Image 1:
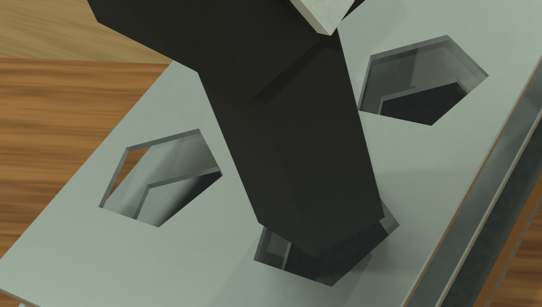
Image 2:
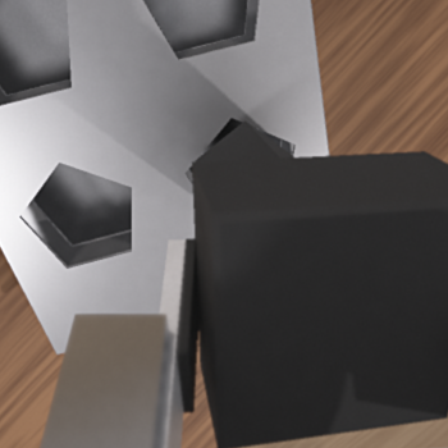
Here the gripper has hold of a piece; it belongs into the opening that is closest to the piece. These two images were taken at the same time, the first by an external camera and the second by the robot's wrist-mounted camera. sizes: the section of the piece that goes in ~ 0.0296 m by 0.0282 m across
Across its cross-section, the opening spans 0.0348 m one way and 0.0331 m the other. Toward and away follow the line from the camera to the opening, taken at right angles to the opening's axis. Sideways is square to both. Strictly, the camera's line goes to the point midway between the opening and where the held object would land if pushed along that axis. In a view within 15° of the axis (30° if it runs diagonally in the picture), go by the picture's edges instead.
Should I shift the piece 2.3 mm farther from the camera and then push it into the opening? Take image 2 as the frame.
No. Swing the piece's tail end 2° left, pivoting on its tip. Twist it 13° counterclockwise, as seen from its tail end. Then make that move, and slide it straight in.
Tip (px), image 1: (322, 203)
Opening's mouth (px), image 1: (323, 224)
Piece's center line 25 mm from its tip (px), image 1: (298, 127)
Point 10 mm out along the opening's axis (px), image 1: (312, 196)
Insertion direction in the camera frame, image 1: [0.28, 0.68, 0.68]
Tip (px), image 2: (244, 174)
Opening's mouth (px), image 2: (244, 176)
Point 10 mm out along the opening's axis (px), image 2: (249, 187)
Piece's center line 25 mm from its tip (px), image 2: (263, 202)
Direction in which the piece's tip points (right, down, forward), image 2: [-0.19, -0.49, 0.85]
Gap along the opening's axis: 4.7 mm
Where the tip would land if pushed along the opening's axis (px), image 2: (242, 169)
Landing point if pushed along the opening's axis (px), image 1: (327, 216)
